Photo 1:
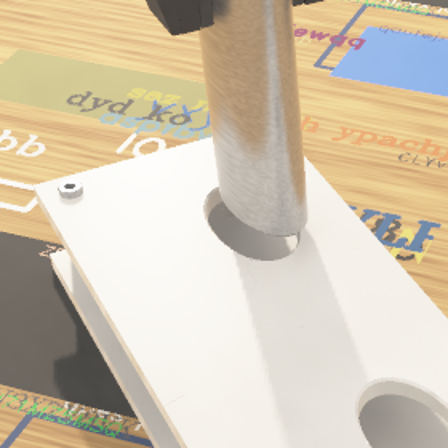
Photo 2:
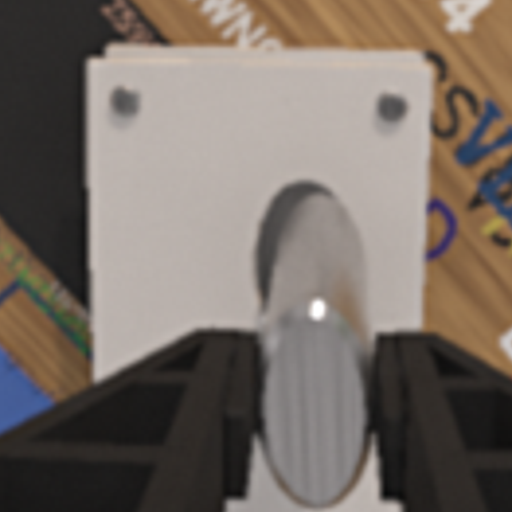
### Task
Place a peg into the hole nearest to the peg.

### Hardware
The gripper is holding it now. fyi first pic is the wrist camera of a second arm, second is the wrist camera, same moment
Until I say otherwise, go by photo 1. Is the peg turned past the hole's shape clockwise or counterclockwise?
counterclockwise

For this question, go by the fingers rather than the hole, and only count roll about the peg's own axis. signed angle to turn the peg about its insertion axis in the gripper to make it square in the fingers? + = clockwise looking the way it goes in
+3.1°

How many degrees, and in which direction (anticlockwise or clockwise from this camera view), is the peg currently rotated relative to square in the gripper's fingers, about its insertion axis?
3.1°, anticlockwise

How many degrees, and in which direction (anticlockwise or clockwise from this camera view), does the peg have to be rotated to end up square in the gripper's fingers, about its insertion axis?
3.1°, clockwise

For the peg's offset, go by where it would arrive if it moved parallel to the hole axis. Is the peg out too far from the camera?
Yes

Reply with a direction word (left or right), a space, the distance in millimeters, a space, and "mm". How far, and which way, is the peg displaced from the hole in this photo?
right 2 mm
